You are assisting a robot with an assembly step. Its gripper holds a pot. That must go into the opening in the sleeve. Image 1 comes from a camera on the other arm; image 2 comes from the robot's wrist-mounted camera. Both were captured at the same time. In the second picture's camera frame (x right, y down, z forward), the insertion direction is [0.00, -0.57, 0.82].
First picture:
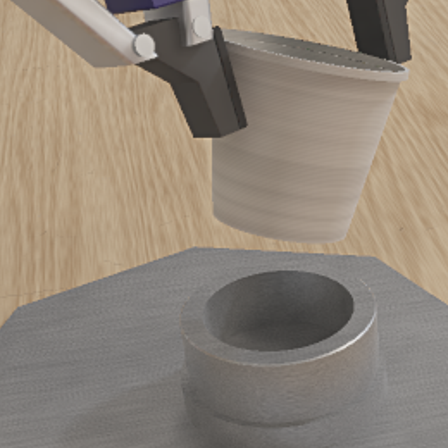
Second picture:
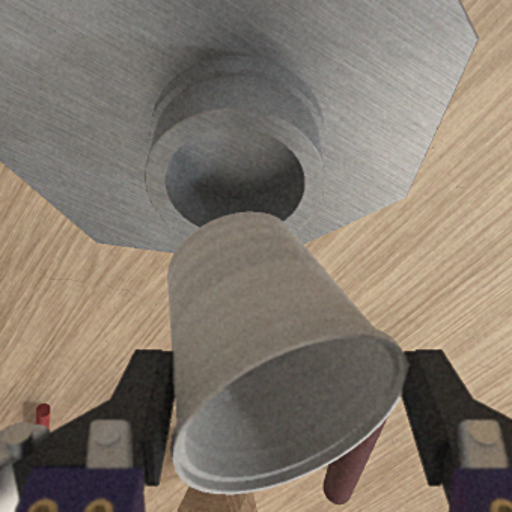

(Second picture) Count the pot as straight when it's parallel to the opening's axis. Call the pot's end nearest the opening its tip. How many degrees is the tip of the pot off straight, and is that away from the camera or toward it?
2°, away from the camera
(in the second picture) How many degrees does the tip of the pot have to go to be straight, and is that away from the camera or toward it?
2°, toward the camera
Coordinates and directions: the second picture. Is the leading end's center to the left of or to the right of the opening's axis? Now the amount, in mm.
Right, 0.5 mm
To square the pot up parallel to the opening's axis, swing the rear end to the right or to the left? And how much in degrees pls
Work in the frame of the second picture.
Left, 19°
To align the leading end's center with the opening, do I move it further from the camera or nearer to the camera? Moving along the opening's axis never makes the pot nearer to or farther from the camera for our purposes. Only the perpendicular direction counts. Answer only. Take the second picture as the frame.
Nearer
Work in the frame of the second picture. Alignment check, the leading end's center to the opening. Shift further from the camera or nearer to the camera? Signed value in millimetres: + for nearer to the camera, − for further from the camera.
3.3
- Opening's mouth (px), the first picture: (278, 308)
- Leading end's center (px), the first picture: (279, 222)
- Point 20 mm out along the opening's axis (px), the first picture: (272, 242)
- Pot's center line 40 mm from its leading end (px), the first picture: (306, 62)
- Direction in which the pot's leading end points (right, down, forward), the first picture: [-0.19, 0.93, 0.33]
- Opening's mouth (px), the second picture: (235, 185)
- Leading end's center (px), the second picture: (233, 263)
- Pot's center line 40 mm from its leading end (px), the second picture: (292, 406)
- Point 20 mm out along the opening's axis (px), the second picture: (232, 235)
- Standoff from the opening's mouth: 26.7 mm
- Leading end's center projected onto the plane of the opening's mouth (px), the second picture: (236, 194)
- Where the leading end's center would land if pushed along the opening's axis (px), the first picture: (288, 312)
